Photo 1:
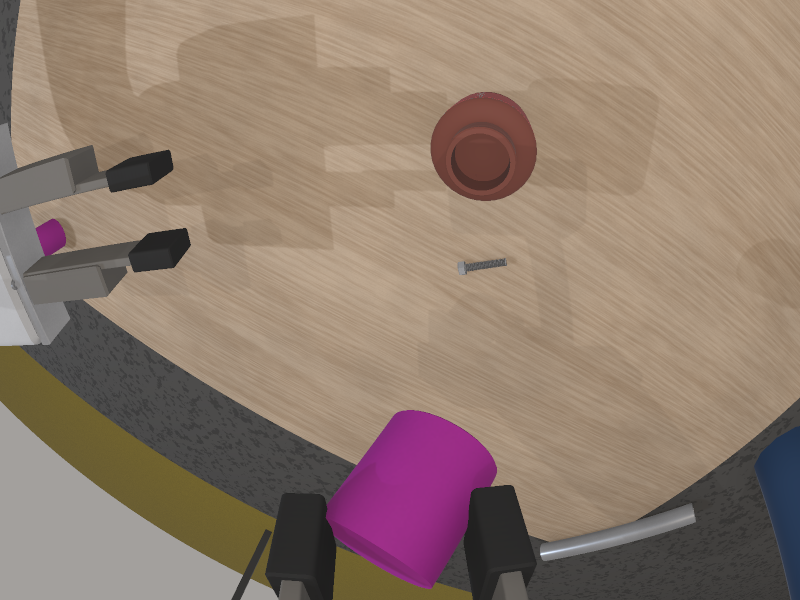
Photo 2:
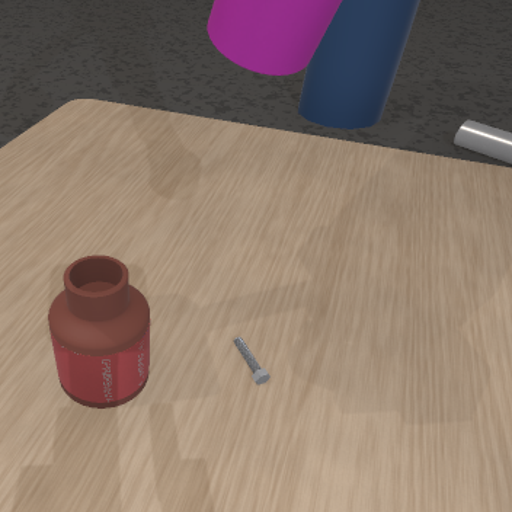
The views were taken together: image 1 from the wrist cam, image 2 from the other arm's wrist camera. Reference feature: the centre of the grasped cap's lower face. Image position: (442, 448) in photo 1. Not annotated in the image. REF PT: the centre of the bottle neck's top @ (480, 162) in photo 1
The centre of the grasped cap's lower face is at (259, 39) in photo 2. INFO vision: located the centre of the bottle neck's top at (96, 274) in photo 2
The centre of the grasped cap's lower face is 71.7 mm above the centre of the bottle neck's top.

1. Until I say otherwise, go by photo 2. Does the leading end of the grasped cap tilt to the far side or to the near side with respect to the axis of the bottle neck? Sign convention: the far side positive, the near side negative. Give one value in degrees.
18

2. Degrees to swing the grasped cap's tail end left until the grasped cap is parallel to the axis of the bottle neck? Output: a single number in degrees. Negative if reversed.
11

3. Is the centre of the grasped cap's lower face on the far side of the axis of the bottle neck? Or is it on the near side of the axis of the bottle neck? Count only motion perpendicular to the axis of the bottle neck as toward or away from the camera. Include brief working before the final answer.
Photo 2: leading end at (259, 39), bottle neck at (96, 274)
Photo 1: leading end at (442, 448), bottle neck at (480, 162)
Let g be the gap along the axis, d the offset away from photo 2's camera, and s the offset to the right in photo 2
s ≈ 44.1 mm
In photo 2 it looks 53.6 mm out along the axis: 0.77 g + 0.62 d - 0.11 s = 53.6
In photo 1 it looks 8.9 mm across the axis (right is positive): 0.99 d + 0.1 s = 8.9
Solving: g = 72.3 mm, d = 4.5 mm
So: far side

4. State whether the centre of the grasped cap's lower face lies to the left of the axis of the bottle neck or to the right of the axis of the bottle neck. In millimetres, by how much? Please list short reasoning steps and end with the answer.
Leading end at (259, 39), bottle neck at (96, 274)
Gap along the axis ≈ 71.7 mm
Pushed straight on, it lands at (224, 270)
Its miss has a component of 128.0 px right
Scale that way ≈ 2.91 px/mm
Offset = 128.0 / 2.91 = 44.0 mm
So: right, 44.0 mm
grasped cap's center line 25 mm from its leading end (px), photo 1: (381, 542)
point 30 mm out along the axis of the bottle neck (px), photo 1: (473, 190)
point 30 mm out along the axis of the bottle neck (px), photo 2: (89, 196)
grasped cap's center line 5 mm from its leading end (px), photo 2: (267, 19)
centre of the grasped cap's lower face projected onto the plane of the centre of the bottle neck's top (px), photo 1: (473, 286)

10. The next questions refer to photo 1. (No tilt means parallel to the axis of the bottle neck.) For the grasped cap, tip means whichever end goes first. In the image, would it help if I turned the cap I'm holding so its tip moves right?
No

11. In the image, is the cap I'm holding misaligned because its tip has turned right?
Yes

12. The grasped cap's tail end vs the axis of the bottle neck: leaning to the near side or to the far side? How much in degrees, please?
far side, 12 degrees

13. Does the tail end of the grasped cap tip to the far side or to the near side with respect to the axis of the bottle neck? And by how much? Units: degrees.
far side, 12 degrees
